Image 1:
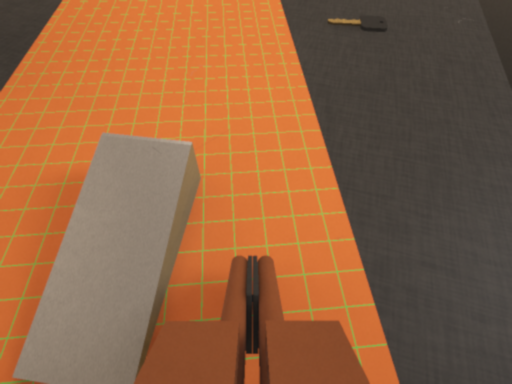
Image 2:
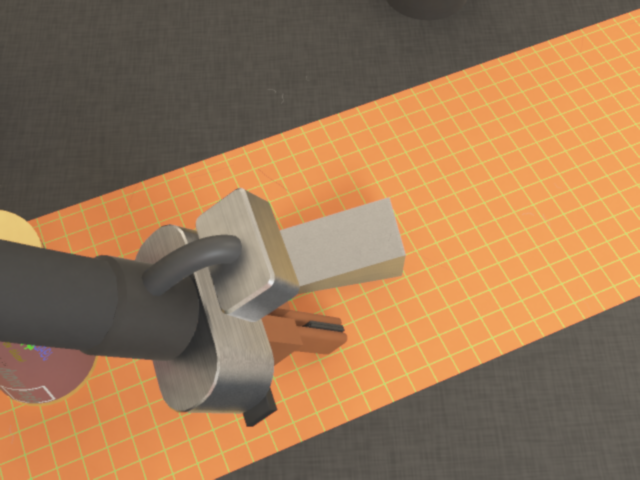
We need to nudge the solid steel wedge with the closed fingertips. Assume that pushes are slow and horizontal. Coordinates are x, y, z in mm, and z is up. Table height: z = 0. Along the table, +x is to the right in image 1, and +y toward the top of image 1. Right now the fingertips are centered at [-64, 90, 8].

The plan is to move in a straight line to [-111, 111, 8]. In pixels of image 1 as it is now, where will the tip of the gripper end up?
[151, 232]

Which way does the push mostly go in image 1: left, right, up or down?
left

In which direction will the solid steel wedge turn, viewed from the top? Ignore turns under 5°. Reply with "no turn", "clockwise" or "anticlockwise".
no turn

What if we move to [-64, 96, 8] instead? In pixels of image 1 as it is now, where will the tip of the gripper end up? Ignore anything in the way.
[253, 264]

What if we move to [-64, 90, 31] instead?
[252, 258]
